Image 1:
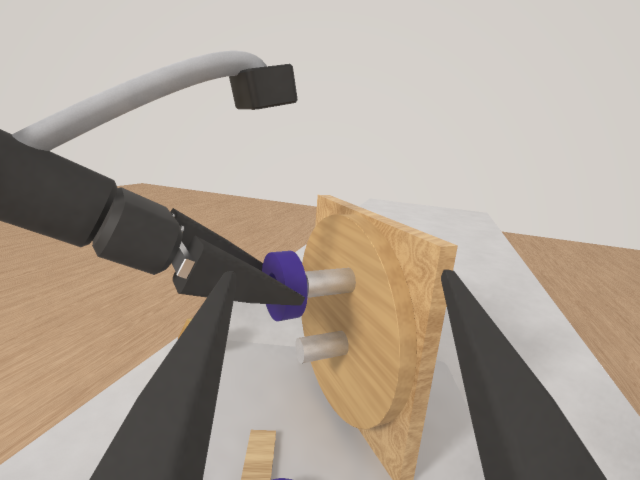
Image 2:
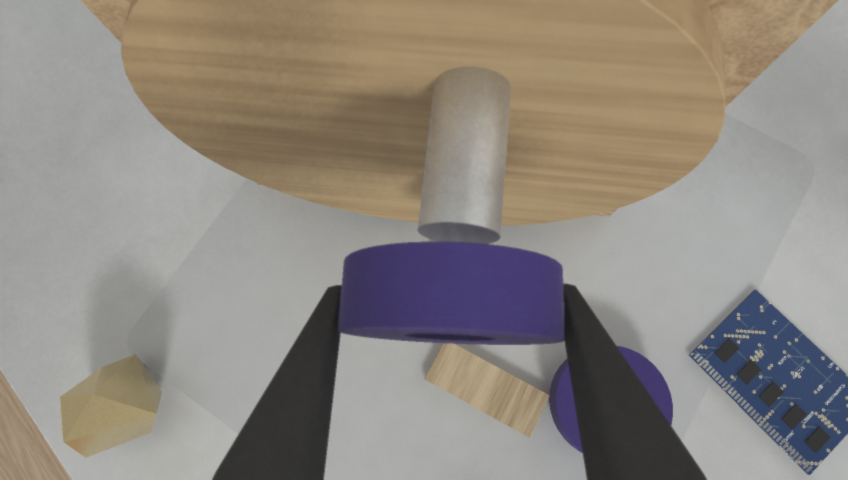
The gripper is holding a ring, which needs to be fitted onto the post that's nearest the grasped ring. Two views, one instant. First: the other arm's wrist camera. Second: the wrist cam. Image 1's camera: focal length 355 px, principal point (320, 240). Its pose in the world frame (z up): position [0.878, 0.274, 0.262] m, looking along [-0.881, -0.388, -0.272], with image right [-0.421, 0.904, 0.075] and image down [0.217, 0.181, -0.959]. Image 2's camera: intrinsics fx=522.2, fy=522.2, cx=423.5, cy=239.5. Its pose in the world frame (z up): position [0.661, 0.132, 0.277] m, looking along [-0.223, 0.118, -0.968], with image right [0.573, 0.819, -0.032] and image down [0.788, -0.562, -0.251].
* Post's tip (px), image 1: (304, 284)
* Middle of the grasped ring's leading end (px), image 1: (293, 283)
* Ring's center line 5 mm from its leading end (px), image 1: (287, 284)
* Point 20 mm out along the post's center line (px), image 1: (280, 287)
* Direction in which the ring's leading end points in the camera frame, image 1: [0.89, -0.06, 0.46]
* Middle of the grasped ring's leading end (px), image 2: (452, 267)
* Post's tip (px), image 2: (458, 234)
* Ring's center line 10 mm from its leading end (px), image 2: (450, 307)
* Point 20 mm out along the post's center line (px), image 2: (451, 311)
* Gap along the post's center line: 9.2 mm
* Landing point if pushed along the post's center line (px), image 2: (455, 232)
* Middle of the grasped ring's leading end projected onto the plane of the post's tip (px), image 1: (303, 282)
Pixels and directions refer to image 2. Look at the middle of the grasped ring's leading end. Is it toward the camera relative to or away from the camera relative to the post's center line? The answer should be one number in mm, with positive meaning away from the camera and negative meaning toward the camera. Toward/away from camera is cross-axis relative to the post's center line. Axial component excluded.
-1.3
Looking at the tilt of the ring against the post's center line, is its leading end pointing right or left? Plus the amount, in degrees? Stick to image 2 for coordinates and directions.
4° left
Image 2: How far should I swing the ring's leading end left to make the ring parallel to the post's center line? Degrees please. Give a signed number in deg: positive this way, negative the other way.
-4
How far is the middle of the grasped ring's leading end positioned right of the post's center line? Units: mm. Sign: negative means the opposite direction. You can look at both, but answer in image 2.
-0.9
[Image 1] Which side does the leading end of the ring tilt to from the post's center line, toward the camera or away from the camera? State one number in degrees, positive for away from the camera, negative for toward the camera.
3
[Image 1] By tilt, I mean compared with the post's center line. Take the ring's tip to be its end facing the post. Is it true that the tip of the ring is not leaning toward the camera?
Yes
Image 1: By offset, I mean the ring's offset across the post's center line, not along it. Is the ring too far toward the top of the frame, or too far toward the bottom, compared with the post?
Too far toward the top
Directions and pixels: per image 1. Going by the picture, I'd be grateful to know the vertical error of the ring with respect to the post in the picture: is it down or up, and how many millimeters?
Up, 1.5 mm
